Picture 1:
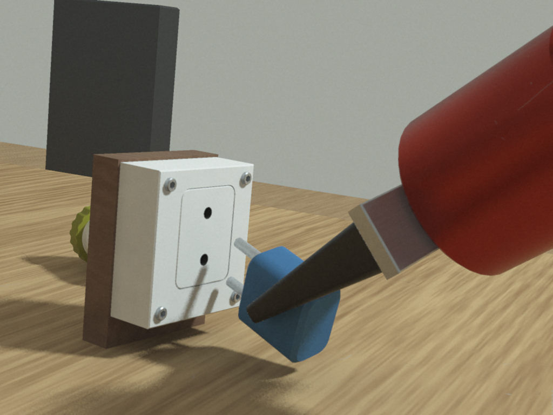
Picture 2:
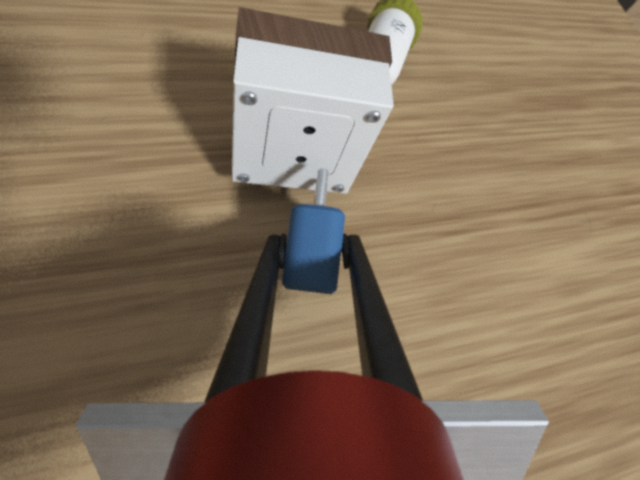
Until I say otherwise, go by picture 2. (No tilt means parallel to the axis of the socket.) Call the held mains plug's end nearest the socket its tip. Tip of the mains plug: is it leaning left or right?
Right.
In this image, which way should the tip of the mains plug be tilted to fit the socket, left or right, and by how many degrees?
Left, 7 degrees
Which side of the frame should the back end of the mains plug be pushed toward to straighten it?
Right
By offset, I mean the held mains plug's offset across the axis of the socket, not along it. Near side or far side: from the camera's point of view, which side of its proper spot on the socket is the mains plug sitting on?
Far side
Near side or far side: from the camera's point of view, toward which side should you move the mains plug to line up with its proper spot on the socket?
Near side
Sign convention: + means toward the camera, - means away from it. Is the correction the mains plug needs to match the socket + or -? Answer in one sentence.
The correction is +.
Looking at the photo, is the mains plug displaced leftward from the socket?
No
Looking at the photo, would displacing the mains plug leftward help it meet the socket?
Yes
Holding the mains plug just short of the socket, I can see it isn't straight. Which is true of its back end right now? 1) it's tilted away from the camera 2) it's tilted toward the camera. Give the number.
1
